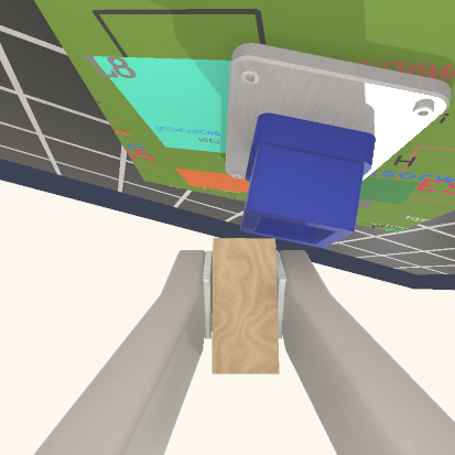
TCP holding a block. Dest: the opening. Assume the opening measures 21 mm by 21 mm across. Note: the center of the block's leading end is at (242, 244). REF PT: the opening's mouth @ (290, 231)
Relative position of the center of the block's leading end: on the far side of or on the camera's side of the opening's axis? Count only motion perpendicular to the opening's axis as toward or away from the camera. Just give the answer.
Far side

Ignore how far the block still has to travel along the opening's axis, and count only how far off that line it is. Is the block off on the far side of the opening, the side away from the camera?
Yes

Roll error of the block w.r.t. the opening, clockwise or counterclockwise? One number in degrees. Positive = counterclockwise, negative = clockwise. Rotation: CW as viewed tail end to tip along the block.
0

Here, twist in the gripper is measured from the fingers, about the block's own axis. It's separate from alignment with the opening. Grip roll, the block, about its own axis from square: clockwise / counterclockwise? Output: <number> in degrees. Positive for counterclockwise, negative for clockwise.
-2

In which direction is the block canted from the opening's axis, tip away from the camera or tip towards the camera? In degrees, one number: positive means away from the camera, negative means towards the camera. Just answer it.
1

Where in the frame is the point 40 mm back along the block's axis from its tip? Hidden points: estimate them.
(243, 367)

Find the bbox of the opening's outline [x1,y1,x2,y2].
[255, 217, 331, 243]

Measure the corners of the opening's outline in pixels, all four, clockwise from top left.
(262, 217), (331, 231), (313, 243), (255, 231)

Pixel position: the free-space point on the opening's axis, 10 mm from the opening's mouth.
(284, 261)

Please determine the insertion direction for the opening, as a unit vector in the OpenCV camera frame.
[0.20, -0.97, 0.16]

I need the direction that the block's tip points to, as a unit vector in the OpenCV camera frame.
[0.00, -0.98, 0.20]

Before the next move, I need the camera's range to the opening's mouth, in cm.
11.9 cm

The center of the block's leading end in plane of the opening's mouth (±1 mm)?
No

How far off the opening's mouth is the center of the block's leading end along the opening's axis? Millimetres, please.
6.4 mm

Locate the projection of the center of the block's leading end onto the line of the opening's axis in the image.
(286, 250)

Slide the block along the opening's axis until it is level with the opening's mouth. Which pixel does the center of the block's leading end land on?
(245, 226)

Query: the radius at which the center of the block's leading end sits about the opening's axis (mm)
15.7 mm
